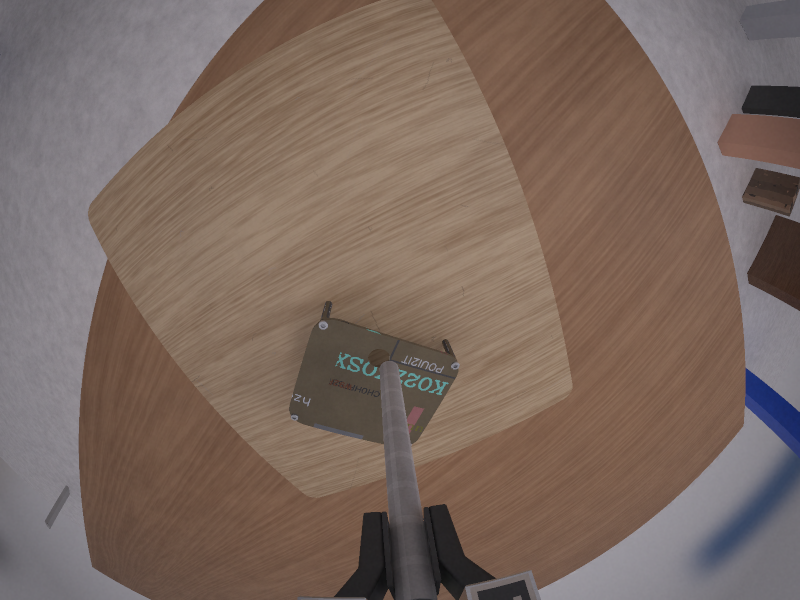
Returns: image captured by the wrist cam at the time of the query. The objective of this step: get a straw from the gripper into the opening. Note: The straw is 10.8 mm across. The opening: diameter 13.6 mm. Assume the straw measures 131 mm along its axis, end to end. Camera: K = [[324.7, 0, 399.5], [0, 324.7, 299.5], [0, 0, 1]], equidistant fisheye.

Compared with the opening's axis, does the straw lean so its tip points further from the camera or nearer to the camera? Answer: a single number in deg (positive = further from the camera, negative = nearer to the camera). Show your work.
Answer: Tip at [389, 369]
50 mm back along its center line: [395, 424]
If it were straight, that would be at [396, 431]
The difference has a component of 7.1 px nearer to the camera
At about 1.55 px/mm, that's 7.1 / 1.55 = 4.6 mm
Its tail end leans asin(4.6 / 50) = 5° that way, so its tip points further from the camera
=> +5
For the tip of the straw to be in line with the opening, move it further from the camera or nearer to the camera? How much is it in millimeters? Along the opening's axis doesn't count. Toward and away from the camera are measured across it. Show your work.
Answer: Tip at [389, 369], opening at [379, 358]
Gap along the axis ≈ 16.9 mm
Pushed straight in, it lands at [387, 353]
Its miss has a component of 4.0 px nearer to the camera
Scale that way ≈ 1.36 px/mm
Offset = 4.0 / 1.36 = 2.9 mm
=> 2.9 mm further
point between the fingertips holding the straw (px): [406, 523]
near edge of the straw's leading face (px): [388, 360]
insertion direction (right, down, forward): [-0.10, -0.38, 0.92]
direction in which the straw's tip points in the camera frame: [-0.08, -0.30, 0.95]
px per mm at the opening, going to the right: 1.6
